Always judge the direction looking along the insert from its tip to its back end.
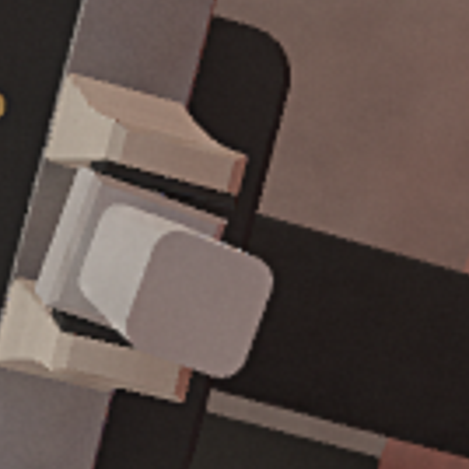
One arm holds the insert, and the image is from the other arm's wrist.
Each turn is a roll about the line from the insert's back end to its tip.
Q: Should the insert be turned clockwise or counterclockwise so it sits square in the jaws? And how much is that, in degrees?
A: 5 degrees counterclockwise
